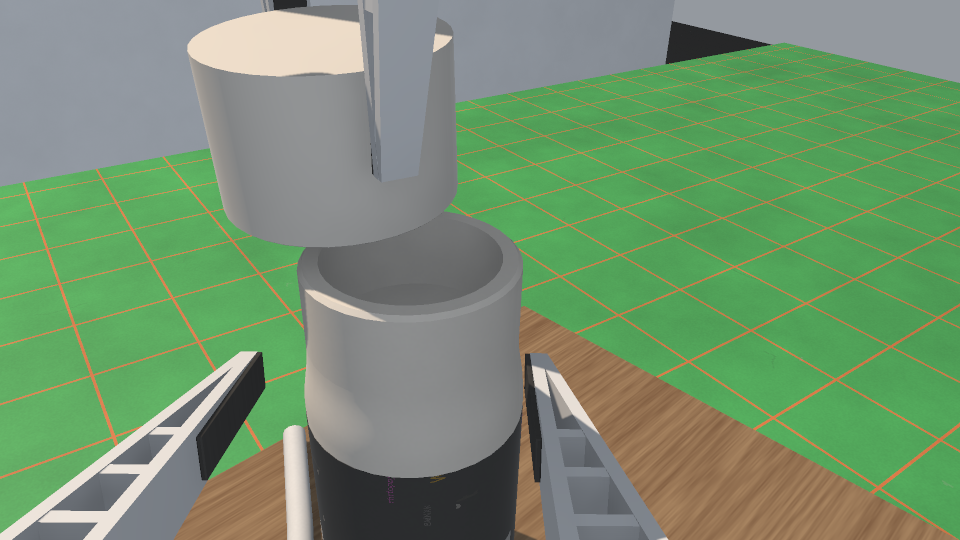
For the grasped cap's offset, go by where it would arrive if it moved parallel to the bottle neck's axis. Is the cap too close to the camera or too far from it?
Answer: Too far

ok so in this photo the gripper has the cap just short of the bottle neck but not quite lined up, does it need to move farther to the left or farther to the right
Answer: farther to the right

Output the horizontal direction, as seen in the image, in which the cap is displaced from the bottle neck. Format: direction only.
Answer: left

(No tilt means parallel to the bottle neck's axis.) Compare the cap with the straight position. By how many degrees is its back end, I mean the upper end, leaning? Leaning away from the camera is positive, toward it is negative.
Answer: -2.6°

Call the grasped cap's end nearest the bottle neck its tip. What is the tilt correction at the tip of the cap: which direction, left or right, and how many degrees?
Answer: Left, 2.2°

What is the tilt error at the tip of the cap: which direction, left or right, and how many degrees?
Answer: Right, 2.2°

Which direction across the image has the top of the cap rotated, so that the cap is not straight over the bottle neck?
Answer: Left
